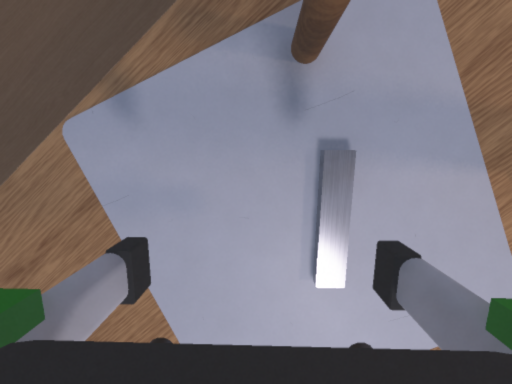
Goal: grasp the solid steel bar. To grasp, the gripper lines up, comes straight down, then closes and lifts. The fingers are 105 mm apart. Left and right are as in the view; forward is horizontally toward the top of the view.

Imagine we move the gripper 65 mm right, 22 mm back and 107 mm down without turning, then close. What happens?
It's held firmly, and lifts cleanly.

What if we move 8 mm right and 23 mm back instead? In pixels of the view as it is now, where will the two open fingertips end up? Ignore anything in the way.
[170, 305] and [387, 310]

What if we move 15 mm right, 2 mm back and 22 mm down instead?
[194, 246] and [381, 249]

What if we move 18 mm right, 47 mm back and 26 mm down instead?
[204, 313] and [376, 317]
